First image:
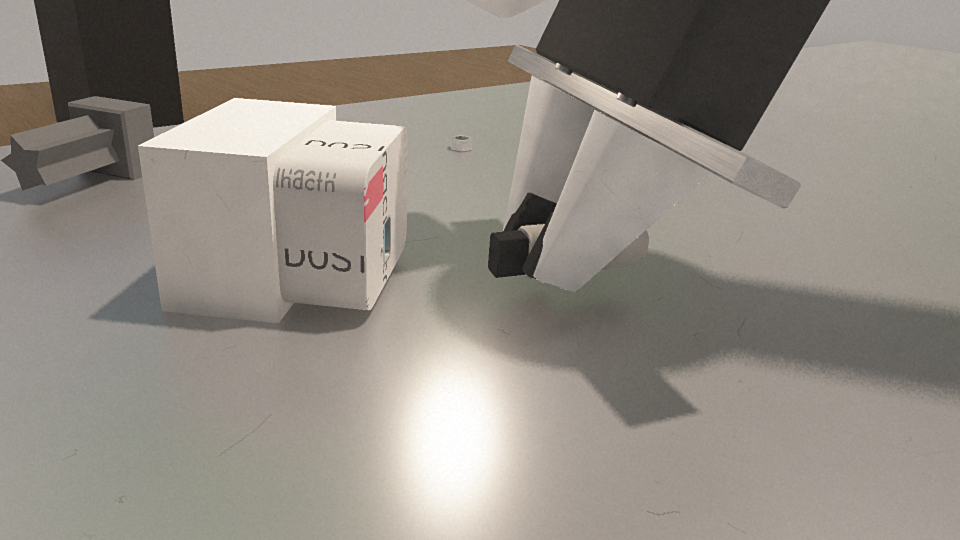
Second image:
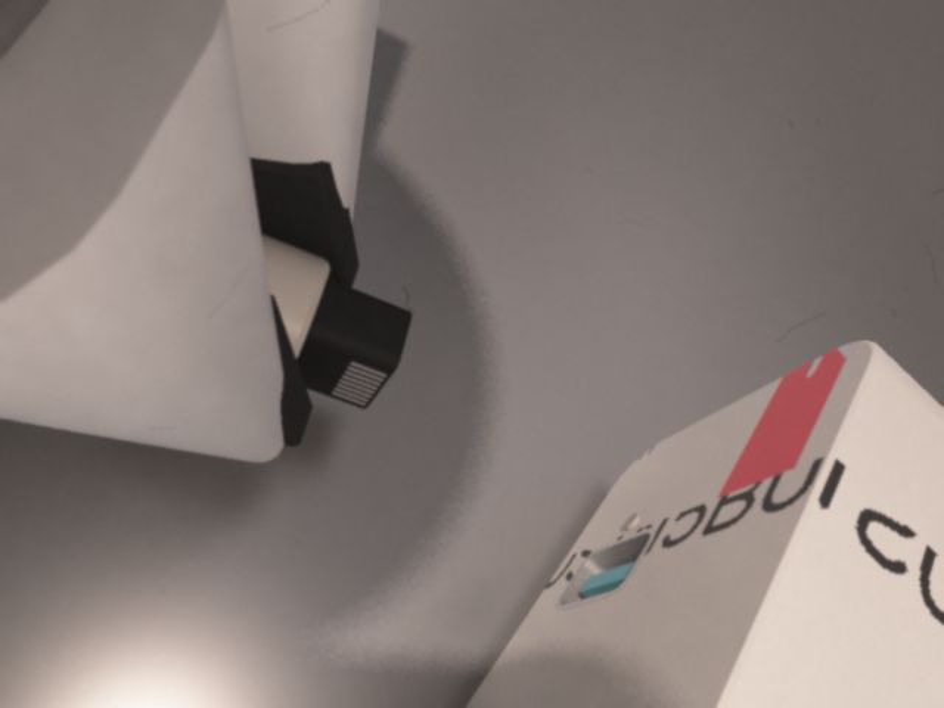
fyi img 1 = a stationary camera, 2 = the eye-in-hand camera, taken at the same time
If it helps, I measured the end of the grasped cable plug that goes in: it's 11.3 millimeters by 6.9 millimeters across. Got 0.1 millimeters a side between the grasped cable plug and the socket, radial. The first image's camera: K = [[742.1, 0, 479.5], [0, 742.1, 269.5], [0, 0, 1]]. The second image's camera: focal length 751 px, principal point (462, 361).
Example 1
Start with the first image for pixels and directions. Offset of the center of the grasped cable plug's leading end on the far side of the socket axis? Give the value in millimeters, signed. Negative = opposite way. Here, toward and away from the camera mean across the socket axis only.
-0.3
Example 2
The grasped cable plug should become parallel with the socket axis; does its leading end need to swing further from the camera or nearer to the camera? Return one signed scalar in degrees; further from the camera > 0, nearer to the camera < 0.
25
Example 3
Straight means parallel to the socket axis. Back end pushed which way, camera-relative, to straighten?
Toward the camera.
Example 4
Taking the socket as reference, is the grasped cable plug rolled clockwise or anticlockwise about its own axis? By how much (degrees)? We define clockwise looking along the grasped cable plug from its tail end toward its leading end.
anticlockwise, 1 deg
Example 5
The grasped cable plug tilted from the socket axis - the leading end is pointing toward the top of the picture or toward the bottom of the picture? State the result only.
down
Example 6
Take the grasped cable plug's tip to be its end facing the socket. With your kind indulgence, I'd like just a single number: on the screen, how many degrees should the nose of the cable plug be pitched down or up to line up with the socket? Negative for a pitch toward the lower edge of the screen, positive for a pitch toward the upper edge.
+10°
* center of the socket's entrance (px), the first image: (387, 239)
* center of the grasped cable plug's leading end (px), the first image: (493, 255)
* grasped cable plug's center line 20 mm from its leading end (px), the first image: (560, 248)
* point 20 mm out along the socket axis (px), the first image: (459, 246)
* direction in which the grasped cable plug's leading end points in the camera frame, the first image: [-0.94, 0.10, -0.33]
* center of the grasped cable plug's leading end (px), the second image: (388, 362)
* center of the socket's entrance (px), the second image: (603, 570)
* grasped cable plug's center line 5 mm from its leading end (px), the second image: (341, 344)
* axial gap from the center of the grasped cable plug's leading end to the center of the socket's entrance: 29.2 mm
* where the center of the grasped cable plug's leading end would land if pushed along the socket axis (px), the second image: (600, 566)
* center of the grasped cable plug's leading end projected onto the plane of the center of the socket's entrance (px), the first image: (386, 245)
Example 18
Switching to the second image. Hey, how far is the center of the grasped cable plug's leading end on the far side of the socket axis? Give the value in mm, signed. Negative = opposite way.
1.6
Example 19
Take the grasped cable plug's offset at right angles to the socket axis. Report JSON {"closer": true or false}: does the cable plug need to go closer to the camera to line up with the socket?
{"closer": true}
